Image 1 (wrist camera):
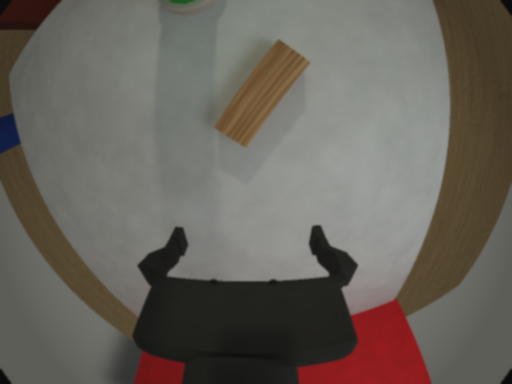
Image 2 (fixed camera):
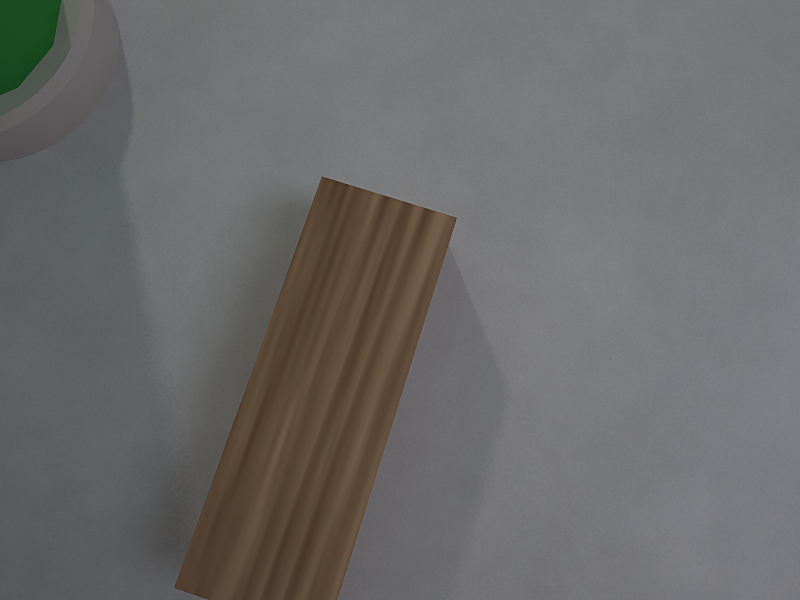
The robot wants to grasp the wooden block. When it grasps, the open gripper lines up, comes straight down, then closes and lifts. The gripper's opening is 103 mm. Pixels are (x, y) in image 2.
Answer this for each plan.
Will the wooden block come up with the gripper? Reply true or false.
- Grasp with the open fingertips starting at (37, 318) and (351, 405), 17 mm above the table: false
